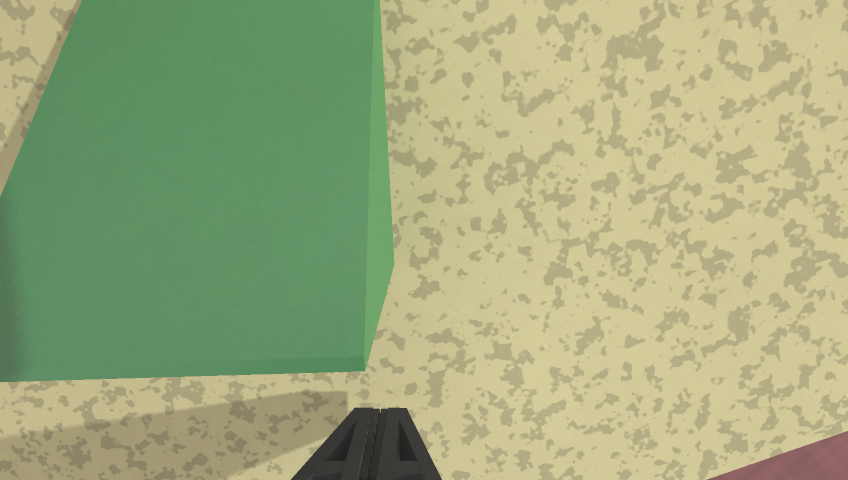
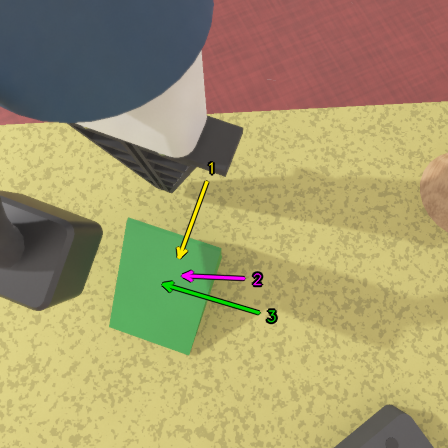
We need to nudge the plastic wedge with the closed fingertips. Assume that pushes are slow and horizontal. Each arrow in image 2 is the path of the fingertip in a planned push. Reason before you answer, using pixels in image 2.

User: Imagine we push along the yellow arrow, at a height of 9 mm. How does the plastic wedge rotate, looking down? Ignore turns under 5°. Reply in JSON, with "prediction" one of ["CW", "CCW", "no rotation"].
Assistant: Center of mass: [168, 276]
Path: [206, 182] to [179, 257]
Looking along the push, its line passes 1 mm left of the center of mass.
That leaves almost no lever to turn it.
Answer: {"prediction": "no rotation"}
